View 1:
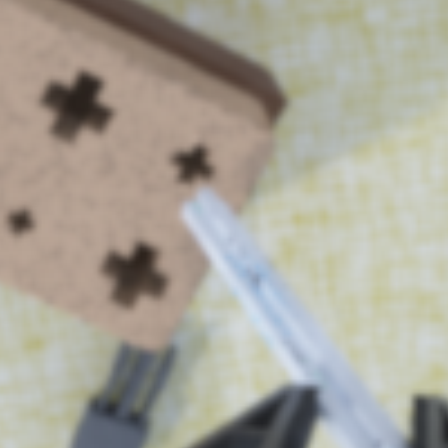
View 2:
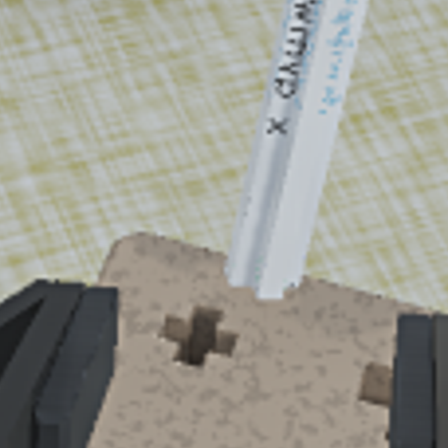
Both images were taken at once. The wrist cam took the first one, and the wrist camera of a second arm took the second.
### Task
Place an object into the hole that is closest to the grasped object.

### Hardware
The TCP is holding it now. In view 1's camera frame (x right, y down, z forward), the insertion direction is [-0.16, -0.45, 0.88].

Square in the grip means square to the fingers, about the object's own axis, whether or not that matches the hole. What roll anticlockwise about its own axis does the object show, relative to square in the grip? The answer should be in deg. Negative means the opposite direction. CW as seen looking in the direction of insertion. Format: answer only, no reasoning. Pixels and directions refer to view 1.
-5
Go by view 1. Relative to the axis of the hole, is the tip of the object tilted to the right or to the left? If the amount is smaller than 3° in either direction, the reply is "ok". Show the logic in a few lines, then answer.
Tip at [201, 206]
50 mm back along its center line: [305, 350]
If it were straight, that would be at [207, 301]
The difference has a component of 97.7 px to the right
At about 7.01 px/mm, that's 97.7 / 7.01 = 13.9 mm
Its back end leans asin(13.9 / 50) = 16° that way, so its tip points to the left
Answer: Left
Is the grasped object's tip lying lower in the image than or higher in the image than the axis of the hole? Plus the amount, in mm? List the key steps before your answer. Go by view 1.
Tip at [201, 206], hole at [193, 165]
Gap along the axis ≈ 5.8 mm
Pushed straight in, it lands at [201, 198]
Its miss has a component of 33.7 px toward the bottom of the picture
Scale that way ≈ 5.09 px/mm
Offset = 33.7 / 5.09 = 6.6 mm
Answer: Lower, 6.6 mm
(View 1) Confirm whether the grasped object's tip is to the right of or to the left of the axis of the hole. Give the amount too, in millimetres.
Right, 1.1 mm
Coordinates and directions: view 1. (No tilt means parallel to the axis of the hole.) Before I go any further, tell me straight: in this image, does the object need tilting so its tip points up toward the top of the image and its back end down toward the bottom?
No
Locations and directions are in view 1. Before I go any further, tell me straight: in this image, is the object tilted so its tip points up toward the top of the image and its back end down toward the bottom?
Yes
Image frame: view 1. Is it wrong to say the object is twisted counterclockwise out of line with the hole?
No
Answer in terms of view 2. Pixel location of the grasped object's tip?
[260, 283]
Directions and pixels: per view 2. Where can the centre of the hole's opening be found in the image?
[198, 334]
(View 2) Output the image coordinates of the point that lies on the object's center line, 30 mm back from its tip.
[319, 29]
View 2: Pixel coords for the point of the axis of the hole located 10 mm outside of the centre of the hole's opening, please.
[204, 274]
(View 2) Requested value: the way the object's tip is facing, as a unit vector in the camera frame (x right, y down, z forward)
[-0.19, 0.83, 0.53]
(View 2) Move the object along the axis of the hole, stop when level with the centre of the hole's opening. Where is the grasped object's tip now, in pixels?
[255, 317]
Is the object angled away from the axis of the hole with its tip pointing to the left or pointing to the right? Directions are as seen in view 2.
Left
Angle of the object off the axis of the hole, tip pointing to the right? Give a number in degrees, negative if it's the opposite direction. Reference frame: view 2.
-5
